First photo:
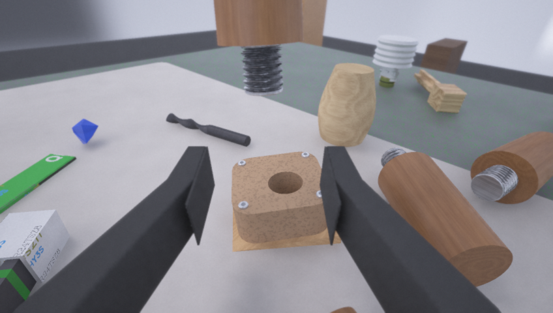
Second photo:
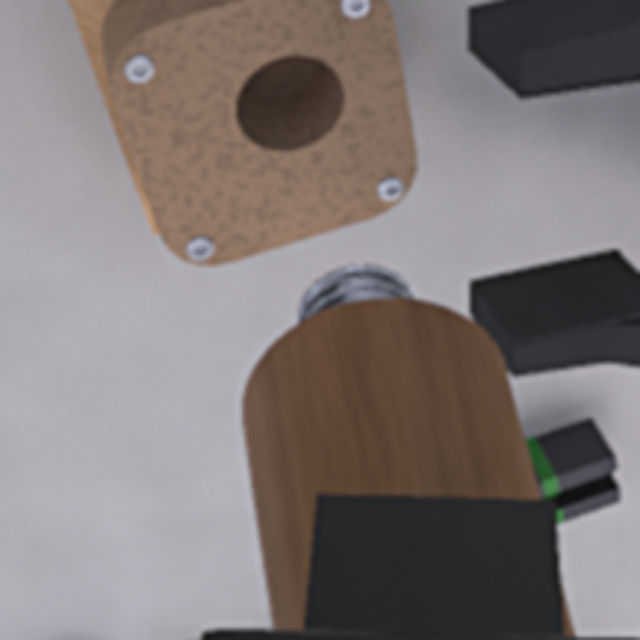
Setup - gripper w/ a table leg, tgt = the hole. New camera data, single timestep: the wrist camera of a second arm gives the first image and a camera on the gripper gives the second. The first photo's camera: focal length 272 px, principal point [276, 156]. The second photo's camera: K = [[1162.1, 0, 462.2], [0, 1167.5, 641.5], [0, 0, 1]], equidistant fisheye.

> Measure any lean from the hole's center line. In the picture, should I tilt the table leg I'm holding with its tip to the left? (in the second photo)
Yes
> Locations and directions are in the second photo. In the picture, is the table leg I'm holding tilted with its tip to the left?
No
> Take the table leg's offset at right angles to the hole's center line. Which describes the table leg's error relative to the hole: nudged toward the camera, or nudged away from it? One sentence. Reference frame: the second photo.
It's nudged away from the camera.
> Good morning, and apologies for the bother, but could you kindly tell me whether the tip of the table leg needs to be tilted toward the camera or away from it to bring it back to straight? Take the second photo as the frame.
Toward
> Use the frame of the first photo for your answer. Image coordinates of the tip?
[264, 91]
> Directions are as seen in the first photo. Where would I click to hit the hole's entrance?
[285, 182]
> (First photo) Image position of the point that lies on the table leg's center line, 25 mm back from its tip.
[259, 21]
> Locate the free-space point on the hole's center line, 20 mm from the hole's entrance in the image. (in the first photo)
[283, 147]
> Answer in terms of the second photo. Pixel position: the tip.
[357, 311]
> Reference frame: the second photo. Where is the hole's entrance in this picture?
[290, 104]
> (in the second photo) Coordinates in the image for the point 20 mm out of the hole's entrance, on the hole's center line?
[319, 168]
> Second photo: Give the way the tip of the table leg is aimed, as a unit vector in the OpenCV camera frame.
[-0.19, -0.80, 0.57]
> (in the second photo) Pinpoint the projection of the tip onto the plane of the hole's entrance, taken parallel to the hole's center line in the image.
[284, 138]
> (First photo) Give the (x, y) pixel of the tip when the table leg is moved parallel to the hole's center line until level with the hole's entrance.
[273, 181]
